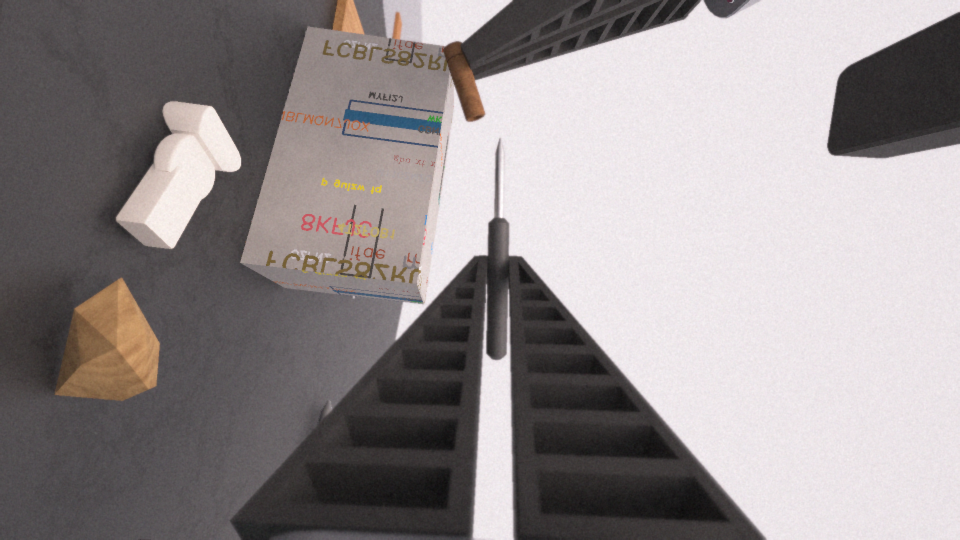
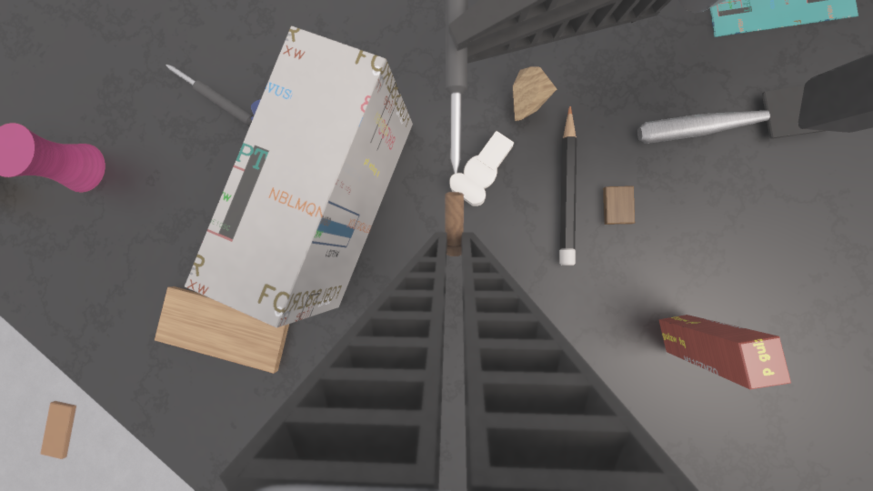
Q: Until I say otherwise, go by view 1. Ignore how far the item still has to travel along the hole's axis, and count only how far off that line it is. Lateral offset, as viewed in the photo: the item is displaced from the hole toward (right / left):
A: Right

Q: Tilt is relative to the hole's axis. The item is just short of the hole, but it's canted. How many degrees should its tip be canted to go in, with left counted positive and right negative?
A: +19°

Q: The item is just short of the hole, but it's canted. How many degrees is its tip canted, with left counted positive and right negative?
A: -19°
